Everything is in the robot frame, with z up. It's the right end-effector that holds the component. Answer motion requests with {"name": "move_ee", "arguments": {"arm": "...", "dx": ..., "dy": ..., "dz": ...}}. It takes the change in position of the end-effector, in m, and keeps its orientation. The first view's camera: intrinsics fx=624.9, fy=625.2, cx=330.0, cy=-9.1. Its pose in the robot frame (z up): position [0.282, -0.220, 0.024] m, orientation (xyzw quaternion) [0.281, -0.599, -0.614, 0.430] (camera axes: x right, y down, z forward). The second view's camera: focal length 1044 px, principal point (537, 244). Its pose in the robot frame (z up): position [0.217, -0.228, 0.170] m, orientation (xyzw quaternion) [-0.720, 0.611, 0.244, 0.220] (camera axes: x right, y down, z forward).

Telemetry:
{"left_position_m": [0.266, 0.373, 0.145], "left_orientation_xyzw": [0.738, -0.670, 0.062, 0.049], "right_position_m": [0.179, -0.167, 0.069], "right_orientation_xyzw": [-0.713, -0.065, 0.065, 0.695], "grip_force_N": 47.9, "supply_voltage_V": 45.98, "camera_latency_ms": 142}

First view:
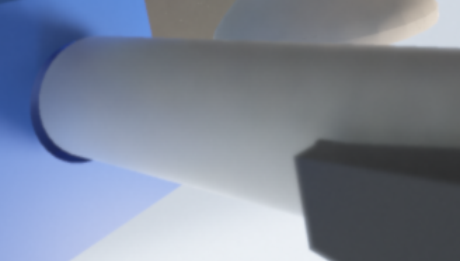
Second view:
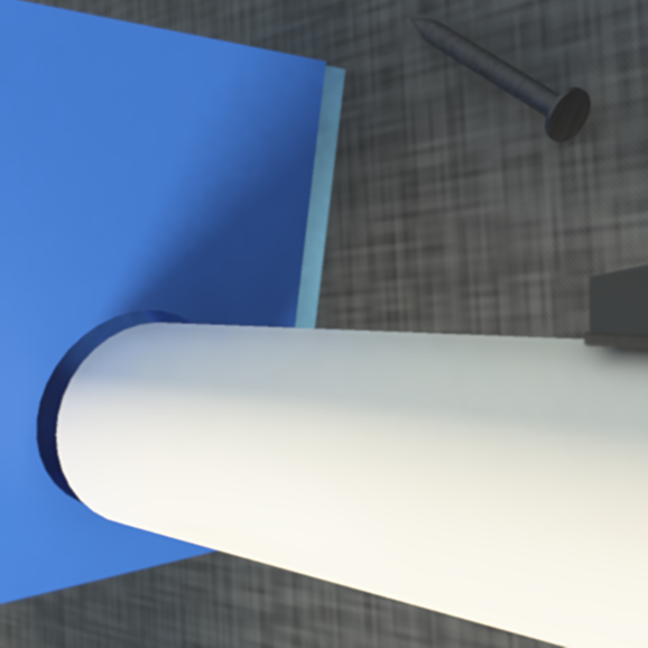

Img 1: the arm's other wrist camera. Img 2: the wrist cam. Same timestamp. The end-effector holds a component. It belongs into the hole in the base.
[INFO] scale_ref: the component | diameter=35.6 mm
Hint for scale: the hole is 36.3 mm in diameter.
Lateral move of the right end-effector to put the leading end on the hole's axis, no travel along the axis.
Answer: {"name": "move_ee", "arguments": {"arm": "right", "dx": 0.001, "dy": 0.000, "dz": 0.001}}
